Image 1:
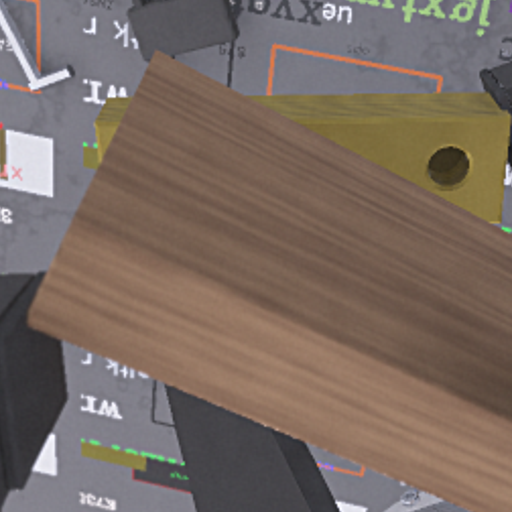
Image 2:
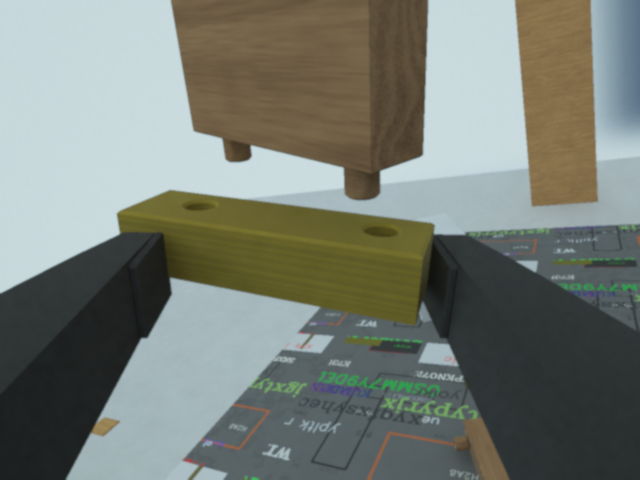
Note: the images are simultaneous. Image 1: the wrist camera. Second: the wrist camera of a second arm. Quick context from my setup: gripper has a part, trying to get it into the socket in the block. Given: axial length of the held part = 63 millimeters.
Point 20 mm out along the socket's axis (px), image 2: (284, 133)
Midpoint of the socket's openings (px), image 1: (321, 170)
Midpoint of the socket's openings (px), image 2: (285, 216)
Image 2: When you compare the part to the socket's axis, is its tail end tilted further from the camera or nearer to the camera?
Nearer
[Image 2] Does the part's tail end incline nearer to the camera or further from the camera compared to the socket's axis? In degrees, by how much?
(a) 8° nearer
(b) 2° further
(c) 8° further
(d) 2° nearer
d
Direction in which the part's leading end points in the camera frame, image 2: [0.06, 0.91, 0.42]
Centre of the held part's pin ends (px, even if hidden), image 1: (322, 163)
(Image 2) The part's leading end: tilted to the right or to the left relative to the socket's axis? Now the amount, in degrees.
Right, 5°
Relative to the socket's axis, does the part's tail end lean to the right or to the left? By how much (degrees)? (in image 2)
Left, 5°
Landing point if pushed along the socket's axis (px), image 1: (319, 145)
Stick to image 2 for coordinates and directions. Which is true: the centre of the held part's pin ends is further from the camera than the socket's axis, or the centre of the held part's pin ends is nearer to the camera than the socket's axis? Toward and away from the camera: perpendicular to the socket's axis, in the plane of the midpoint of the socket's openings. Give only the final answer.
Further
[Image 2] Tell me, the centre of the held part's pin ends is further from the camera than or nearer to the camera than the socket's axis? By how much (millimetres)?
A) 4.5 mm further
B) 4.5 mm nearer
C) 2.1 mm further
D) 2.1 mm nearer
A
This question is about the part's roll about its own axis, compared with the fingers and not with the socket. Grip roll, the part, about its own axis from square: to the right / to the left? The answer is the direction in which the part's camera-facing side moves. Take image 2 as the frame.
Left
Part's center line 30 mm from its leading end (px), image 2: (279, 41)
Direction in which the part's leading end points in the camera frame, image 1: [-0.01, -0.51, 0.86]
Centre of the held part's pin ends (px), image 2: (291, 174)
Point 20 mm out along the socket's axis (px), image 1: (327, 214)
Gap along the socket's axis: 9.2 mm
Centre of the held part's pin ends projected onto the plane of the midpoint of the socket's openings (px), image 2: (291, 210)
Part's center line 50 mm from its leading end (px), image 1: (321, 328)
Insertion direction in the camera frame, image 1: [-0.07, -0.45, 0.89]
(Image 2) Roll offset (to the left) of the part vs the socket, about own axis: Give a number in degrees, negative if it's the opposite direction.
29
